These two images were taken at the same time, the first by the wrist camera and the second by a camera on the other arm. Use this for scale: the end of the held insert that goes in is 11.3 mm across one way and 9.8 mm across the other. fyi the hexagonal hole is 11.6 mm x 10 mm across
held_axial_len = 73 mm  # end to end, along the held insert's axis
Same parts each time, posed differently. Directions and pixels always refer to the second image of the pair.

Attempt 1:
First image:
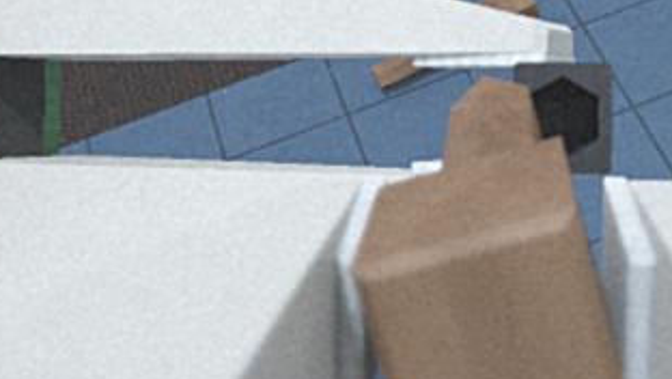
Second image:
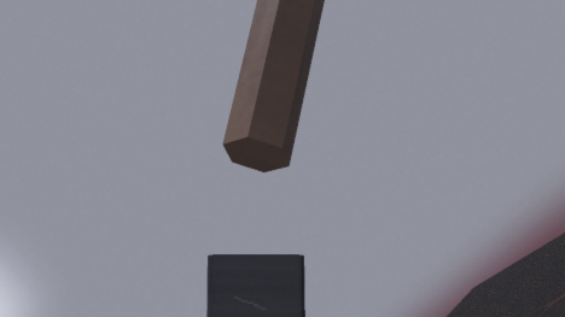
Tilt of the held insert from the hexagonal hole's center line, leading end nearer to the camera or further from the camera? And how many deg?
Nearer, 3°

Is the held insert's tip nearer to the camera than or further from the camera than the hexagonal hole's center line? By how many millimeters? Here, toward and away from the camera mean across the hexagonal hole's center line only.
Nearer, 8 mm

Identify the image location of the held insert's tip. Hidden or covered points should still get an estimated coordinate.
[256, 155]

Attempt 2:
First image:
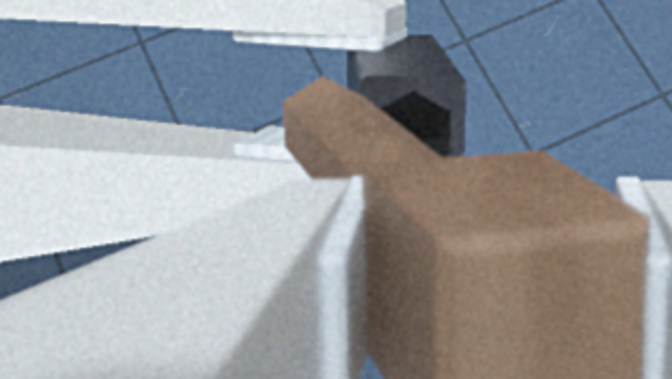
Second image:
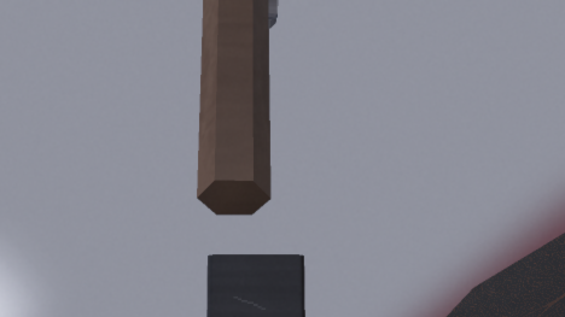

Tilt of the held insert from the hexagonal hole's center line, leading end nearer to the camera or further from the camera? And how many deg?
Nearer, 11°

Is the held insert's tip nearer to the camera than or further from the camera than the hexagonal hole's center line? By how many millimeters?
Nearer, 12 mm

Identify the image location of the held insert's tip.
[234, 198]

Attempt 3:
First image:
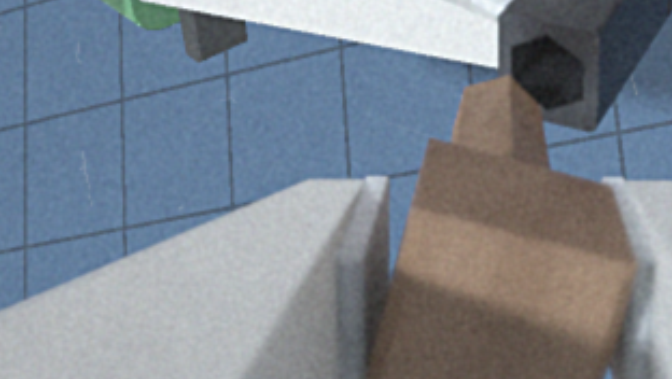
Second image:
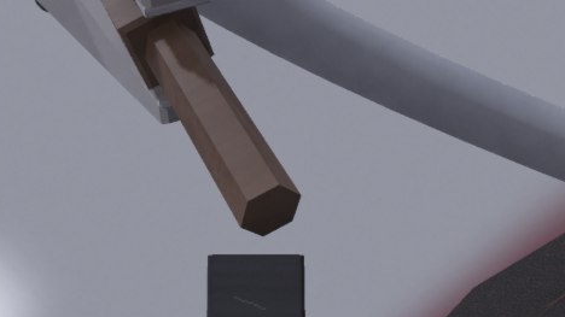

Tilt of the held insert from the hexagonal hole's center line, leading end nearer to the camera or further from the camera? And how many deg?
Nearer, 24°

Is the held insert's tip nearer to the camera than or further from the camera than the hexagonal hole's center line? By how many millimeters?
Nearer, 3 mm

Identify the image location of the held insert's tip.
[271, 211]

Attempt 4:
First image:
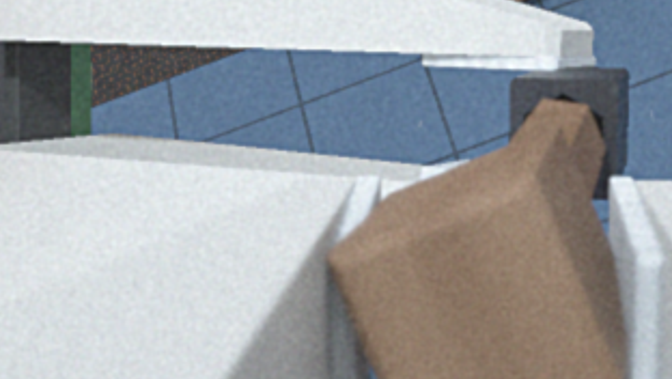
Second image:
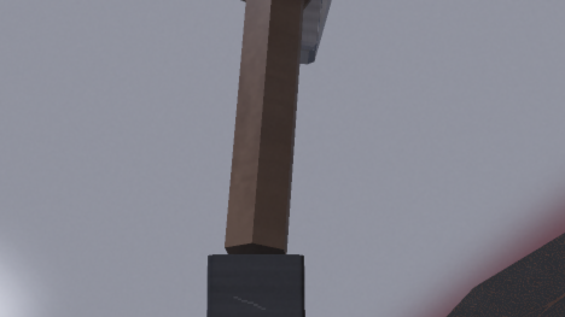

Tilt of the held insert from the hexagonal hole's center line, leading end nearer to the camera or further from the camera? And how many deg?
Nearer, 1°

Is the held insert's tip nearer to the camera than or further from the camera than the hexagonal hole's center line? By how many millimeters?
0 mm

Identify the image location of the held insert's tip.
[255, 253]
